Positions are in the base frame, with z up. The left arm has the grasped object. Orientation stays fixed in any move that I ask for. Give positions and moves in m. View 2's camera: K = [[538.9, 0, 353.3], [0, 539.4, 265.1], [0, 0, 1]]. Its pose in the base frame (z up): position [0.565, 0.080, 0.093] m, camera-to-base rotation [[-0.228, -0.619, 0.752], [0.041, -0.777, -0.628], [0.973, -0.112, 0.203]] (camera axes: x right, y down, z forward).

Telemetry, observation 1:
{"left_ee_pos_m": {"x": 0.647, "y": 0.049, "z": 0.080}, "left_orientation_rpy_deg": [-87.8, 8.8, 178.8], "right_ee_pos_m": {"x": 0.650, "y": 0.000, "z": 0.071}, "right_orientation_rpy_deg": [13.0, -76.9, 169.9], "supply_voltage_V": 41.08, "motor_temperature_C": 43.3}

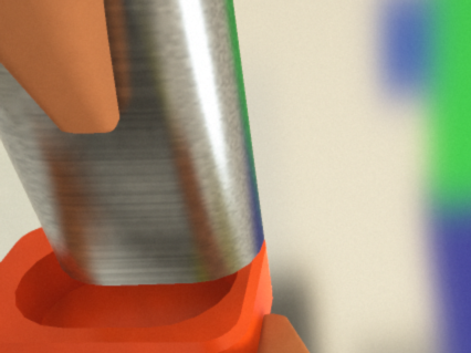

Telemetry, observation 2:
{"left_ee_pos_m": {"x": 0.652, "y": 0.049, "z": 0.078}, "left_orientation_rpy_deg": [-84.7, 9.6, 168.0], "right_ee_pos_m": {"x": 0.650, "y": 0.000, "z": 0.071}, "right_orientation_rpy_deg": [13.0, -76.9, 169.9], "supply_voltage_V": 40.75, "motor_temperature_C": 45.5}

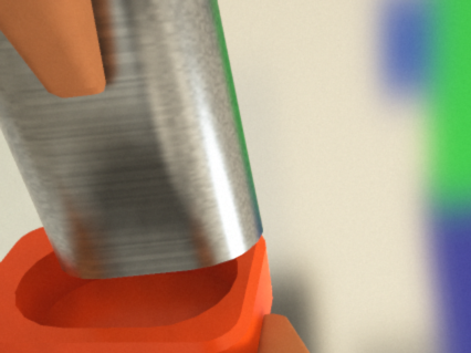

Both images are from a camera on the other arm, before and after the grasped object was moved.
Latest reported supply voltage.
40.75 V
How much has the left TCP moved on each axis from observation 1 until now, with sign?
{"x": 0.005, "y": 0.000, "z": -0.002}
